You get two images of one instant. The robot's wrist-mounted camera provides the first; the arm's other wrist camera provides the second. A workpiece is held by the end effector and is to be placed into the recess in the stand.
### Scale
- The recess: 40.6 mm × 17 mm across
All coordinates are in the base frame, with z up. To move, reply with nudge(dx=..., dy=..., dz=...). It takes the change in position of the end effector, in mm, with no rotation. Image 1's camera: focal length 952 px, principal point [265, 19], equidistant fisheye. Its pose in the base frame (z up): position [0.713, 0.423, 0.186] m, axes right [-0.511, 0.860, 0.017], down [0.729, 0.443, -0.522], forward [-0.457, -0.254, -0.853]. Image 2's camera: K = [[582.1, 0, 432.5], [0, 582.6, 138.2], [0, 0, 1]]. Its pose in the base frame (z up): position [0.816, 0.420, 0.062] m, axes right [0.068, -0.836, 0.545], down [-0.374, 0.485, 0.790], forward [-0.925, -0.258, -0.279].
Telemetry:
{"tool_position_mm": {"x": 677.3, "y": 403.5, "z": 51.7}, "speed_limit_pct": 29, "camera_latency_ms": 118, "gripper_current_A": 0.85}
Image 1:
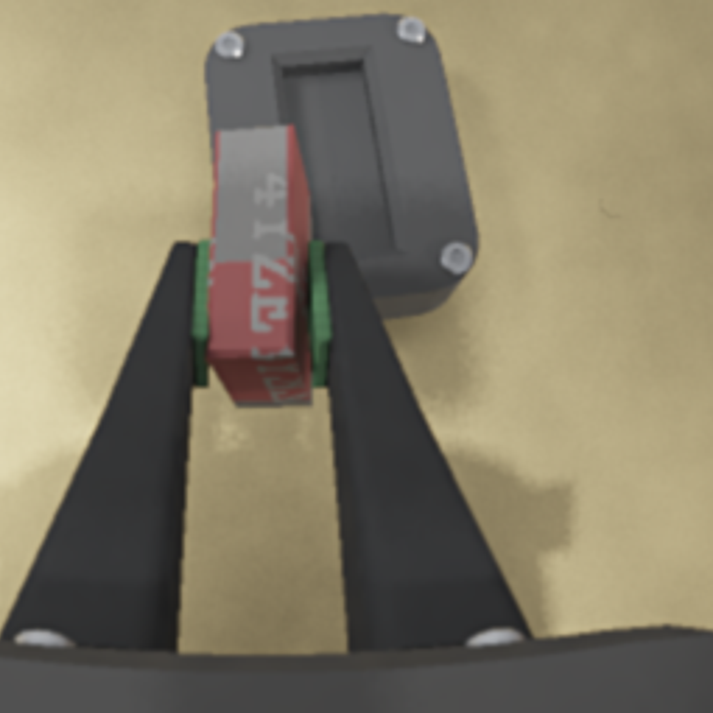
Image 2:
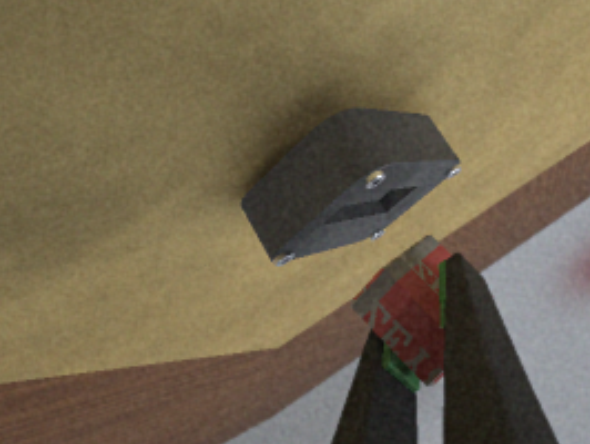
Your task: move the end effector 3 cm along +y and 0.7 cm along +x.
nudge(dx=7.0, dy=30.0, dz=0.0)
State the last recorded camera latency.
118 ms
